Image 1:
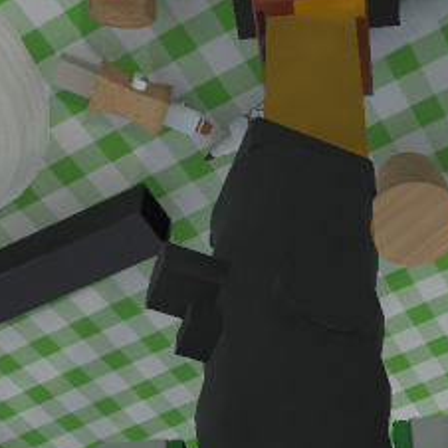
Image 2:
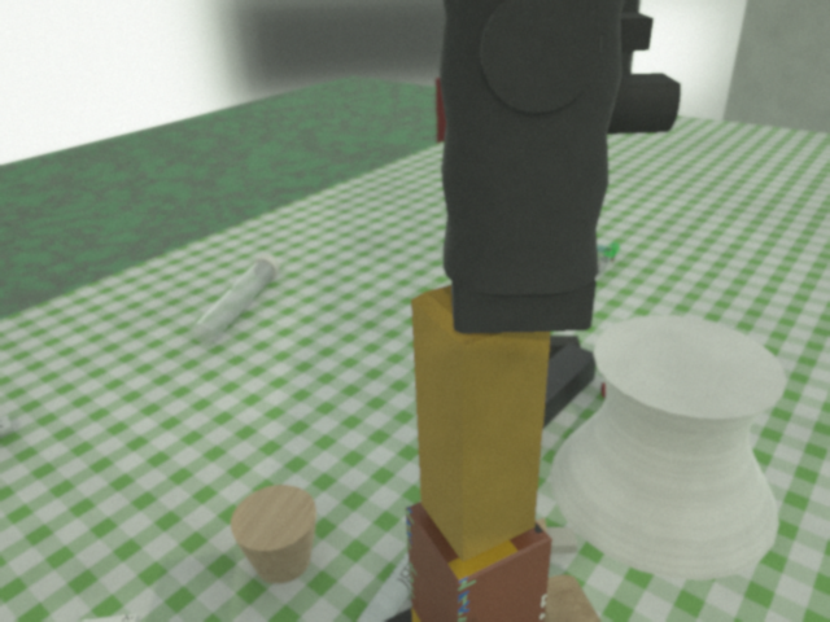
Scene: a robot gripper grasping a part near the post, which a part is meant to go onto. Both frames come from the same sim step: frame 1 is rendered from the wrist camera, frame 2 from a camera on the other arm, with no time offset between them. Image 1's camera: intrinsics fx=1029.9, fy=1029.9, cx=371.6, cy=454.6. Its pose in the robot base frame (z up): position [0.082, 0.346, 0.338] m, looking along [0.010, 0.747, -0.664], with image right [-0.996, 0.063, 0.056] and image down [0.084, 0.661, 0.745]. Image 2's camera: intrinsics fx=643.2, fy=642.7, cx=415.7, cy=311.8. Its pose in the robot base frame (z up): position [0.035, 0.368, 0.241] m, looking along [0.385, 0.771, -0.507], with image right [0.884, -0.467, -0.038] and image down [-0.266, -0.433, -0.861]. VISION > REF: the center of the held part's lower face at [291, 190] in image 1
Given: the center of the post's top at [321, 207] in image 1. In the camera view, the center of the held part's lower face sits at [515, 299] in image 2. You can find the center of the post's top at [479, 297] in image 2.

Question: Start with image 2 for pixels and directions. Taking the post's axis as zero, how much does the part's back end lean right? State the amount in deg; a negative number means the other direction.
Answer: 0

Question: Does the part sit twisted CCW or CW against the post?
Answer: It sits twisted 29° CW.

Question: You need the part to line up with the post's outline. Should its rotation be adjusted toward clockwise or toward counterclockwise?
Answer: It should be adjusted toward counterclockwise.

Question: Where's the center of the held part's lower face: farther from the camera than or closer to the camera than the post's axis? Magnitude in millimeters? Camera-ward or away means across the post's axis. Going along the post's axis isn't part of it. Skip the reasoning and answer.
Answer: Closer, 1 mm

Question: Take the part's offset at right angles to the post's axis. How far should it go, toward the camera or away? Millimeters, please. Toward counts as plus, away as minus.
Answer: -1 mm
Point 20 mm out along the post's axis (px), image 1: [323, 279]
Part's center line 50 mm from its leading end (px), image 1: [292, 396]
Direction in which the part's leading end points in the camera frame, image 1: [-0.06, -0.75, 0.66]
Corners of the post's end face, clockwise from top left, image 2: [425, 291], [490, 272], [535, 304], [466, 326]
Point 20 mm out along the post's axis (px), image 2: [480, 189]
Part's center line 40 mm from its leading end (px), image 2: [526, 55]
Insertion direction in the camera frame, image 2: [0.04, 0.86, 0.51]
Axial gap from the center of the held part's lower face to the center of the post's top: 0 mm
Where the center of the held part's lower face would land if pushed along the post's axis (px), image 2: [515, 301]
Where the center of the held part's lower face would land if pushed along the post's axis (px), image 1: [291, 189]

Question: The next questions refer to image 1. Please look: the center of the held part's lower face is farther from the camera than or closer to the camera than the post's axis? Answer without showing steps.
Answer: Closer

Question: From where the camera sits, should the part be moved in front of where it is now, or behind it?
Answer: behind
